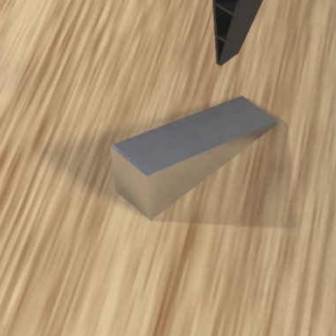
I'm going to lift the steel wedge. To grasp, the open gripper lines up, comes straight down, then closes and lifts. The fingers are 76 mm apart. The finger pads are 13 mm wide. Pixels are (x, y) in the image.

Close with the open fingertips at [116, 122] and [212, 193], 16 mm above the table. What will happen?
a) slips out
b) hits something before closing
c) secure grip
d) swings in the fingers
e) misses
c
